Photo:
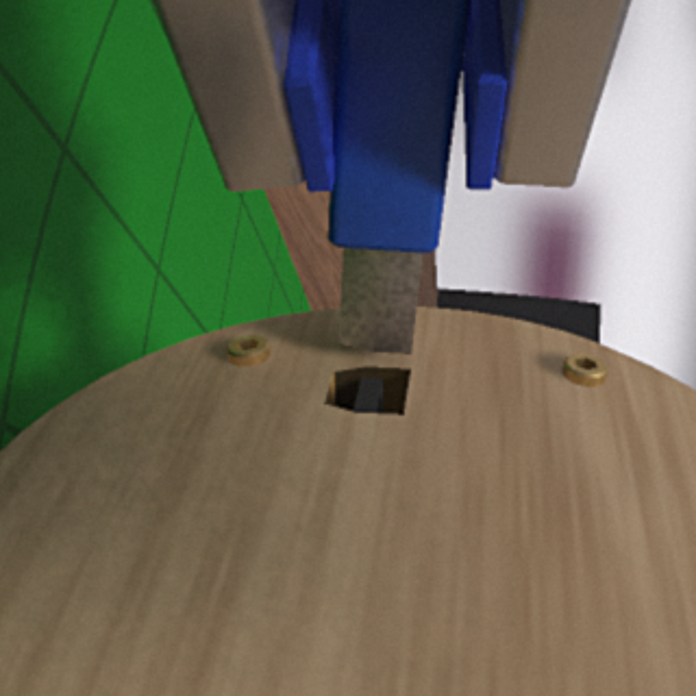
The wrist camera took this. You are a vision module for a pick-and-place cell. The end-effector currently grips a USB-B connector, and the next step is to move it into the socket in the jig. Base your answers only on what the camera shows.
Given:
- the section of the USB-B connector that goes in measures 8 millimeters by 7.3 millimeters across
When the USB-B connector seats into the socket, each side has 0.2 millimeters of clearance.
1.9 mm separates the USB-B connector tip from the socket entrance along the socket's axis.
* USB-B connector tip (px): [376, 333]
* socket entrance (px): [368, 388]
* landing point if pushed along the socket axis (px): [376, 349]
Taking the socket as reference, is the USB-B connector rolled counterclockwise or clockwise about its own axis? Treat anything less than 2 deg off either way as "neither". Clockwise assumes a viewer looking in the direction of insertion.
counterclockwise
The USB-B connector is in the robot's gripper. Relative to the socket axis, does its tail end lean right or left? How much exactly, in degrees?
4 deg right
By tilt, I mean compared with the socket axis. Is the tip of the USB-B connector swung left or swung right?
It's swung left.
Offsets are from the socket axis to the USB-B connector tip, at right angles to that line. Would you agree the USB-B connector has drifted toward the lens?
No
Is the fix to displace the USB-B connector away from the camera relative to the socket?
No
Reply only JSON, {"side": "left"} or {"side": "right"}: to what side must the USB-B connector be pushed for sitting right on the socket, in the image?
{"side": "left"}
